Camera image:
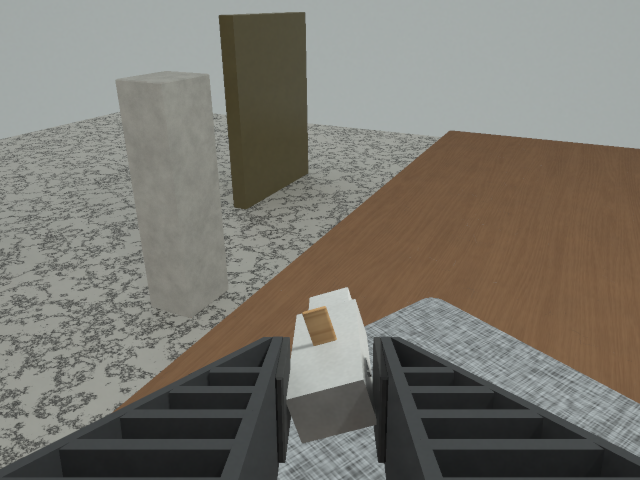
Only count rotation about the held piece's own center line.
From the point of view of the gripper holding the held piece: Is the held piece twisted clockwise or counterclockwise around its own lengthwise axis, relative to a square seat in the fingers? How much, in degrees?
17 deg counterclockwise
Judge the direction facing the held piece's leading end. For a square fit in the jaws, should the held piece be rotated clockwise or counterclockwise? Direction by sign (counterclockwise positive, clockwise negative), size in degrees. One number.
17
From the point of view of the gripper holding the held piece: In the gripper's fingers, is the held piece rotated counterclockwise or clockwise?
counterclockwise
